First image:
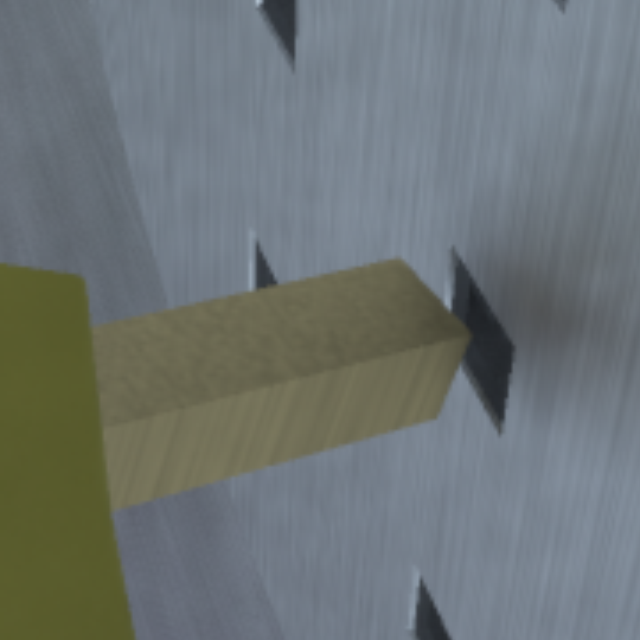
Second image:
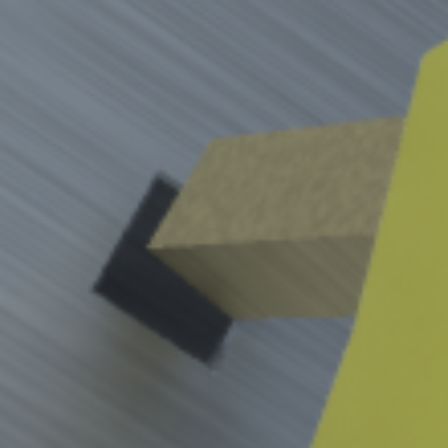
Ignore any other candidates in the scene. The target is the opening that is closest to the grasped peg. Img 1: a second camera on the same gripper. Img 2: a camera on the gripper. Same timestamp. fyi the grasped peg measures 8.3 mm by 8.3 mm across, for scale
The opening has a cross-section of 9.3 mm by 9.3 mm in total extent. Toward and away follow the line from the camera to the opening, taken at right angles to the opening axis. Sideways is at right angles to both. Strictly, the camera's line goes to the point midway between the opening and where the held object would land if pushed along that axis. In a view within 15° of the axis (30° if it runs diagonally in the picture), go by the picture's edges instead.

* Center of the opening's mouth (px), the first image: (476, 339)
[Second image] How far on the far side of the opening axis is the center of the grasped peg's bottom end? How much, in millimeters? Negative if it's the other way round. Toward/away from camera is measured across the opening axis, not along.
1.3
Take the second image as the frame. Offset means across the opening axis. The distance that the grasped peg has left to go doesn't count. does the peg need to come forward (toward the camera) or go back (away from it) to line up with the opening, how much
forward, 1.3 mm
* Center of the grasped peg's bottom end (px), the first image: (418, 337)
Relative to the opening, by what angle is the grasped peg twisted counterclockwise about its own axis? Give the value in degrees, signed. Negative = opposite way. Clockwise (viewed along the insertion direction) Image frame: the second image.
2
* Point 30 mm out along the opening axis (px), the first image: (83, 439)
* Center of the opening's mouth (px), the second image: (187, 268)
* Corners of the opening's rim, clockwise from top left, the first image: (453, 250), (511, 347), (499, 430), (443, 332)
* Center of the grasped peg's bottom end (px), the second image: (222, 228)
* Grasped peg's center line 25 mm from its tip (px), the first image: (135, 409)
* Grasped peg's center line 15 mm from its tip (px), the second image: (358, 218)
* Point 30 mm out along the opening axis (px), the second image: (410, 73)
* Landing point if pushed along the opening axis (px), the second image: (196, 251)
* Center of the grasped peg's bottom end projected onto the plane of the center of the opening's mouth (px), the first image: (467, 324)
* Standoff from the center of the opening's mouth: 3.9 mm
